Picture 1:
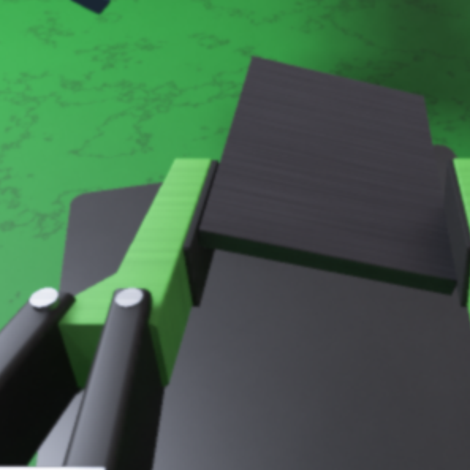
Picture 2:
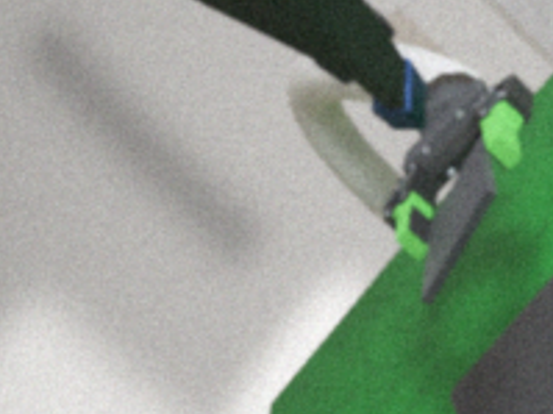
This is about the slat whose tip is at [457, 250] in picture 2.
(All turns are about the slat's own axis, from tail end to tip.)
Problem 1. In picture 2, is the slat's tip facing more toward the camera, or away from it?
Toward

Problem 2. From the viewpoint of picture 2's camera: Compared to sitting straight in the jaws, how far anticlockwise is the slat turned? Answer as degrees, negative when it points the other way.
14.5

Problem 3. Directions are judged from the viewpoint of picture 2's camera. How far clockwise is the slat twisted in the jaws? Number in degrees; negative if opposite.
-14.5
